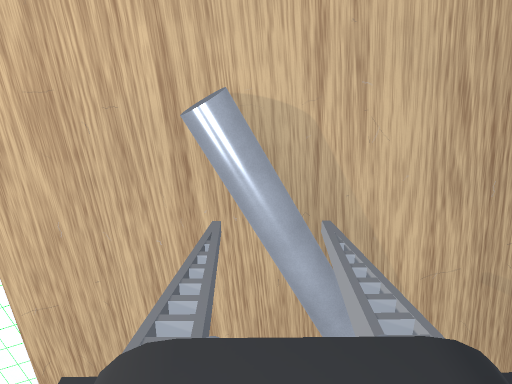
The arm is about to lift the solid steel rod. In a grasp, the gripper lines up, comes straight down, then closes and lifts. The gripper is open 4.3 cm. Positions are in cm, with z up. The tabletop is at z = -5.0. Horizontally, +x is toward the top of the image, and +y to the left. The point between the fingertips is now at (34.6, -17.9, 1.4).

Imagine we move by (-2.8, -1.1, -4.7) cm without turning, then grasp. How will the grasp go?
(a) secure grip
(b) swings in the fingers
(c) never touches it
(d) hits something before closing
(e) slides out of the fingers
e

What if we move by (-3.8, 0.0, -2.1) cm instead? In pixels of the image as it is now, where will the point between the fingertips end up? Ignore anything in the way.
(268, 277)

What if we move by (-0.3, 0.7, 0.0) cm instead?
(254, 232)

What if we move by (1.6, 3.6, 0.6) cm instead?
(183, 198)
